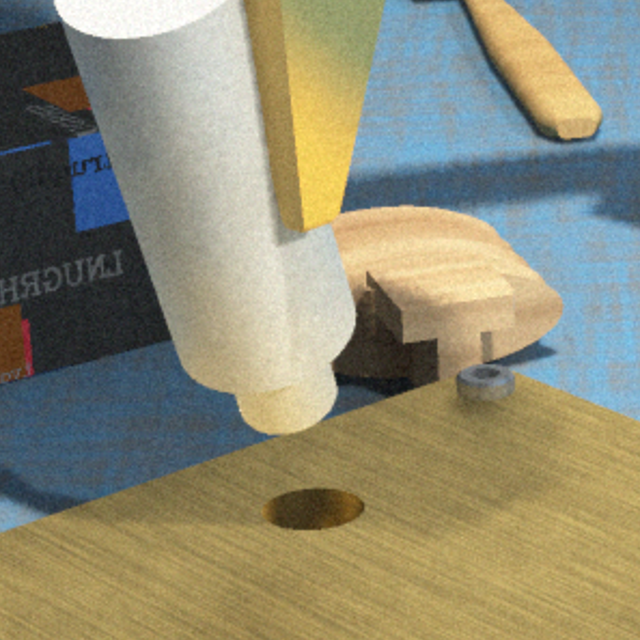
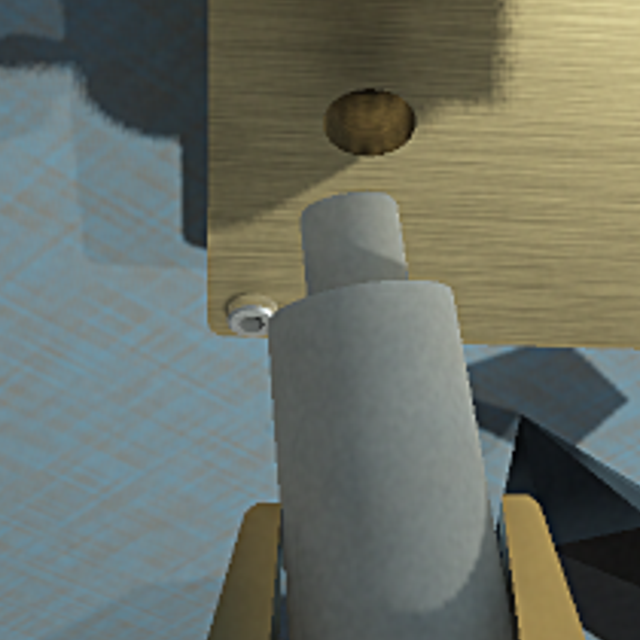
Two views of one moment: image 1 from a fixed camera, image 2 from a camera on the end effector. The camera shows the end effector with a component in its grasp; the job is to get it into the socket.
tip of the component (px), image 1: (289, 401)
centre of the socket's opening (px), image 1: (313, 509)
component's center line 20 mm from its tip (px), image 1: (239, 245)
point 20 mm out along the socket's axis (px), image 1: (300, 316)
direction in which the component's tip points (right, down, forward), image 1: [0.19, 0.70, 0.69]
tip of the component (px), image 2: (348, 208)
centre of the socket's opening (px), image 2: (369, 123)
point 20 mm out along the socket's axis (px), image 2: (370, 290)
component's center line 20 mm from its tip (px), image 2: (377, 442)
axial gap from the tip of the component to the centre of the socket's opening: 10.8 mm
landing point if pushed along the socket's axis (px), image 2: (349, 125)
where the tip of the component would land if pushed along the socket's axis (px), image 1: (296, 504)
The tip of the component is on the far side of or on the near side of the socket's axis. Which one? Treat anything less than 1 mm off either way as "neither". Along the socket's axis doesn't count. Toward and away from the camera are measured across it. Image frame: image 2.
neither
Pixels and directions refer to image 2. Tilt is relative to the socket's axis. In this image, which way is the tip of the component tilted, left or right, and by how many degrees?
Left, 8 degrees
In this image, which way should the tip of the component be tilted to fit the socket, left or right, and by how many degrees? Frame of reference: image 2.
Right, 8 degrees
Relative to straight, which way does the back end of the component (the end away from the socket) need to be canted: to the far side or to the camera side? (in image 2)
Camera side
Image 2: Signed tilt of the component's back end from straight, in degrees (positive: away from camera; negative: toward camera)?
+21°
